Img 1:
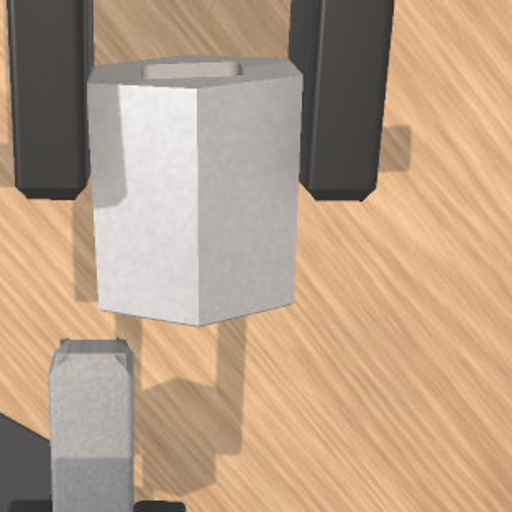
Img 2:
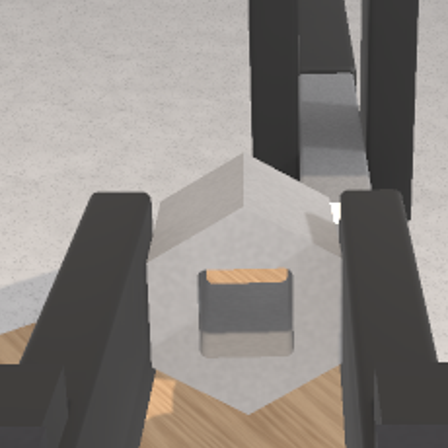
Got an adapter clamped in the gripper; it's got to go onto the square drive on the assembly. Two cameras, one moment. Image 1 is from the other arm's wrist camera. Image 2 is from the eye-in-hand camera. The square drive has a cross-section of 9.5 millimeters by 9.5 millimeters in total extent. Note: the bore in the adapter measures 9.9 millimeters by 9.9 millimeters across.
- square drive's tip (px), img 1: [92, 346]
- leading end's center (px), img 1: [193, 290]
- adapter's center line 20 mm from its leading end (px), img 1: [192, 96]
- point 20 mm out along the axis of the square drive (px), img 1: [89, 164]
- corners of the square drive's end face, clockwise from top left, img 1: [60, 336], [126, 336], [125, 357], [55, 356]
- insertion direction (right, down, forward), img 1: [0.00, 0.90, 0.43]
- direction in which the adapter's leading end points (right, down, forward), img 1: [0.04, 0.87, 0.49]
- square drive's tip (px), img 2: [337, 242]
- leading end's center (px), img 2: [246, 244]
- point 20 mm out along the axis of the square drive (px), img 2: [342, 312]
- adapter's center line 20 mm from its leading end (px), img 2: [246, 305]
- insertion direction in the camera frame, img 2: [0.02, -0.37, 0.93]
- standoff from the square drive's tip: 7.3 mm
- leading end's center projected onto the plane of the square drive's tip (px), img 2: [248, 222]
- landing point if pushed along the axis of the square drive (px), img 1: [192, 354]
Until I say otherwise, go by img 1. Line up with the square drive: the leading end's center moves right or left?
left
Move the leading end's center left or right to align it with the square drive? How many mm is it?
left, 11.3 mm
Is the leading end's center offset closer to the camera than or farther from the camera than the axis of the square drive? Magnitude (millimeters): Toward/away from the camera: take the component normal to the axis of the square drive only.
closer, 3.0 mm
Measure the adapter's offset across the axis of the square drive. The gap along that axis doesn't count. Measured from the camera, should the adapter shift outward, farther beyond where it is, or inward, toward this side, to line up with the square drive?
Outward
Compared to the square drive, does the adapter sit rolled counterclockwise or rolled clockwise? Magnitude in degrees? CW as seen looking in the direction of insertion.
0.0°
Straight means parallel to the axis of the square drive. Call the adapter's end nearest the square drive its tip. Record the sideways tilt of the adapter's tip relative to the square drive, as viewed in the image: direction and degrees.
Right, 2.3°
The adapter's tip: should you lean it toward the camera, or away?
toward
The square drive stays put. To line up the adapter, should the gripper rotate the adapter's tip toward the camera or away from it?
Rotate the tip 4.4° toward the camera.
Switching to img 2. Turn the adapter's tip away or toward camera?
toward
